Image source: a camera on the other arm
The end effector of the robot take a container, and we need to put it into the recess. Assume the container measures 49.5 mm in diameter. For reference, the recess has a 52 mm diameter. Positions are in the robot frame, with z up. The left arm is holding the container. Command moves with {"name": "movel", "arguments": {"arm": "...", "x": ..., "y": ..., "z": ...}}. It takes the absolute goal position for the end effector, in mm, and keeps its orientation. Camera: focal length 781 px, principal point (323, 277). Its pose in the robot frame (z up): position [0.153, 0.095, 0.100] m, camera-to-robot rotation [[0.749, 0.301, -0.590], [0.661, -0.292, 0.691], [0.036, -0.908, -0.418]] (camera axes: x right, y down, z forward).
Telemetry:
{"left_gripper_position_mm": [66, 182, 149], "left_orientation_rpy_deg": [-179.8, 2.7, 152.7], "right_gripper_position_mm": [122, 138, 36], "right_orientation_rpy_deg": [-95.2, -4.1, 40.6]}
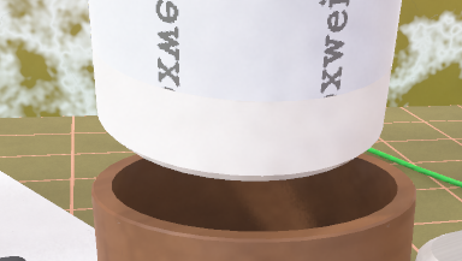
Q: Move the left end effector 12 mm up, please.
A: {"name": "movel", "arguments": {"arm": "left", "x": 66, "y": 182, "z": 161}}

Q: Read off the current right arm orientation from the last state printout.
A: [-95.2, -4.1, 40.6]

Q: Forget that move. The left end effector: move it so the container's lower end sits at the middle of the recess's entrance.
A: {"name": "movel", "arguments": {"arm": "left", "x": 67, "y": 184, "z": 138}}
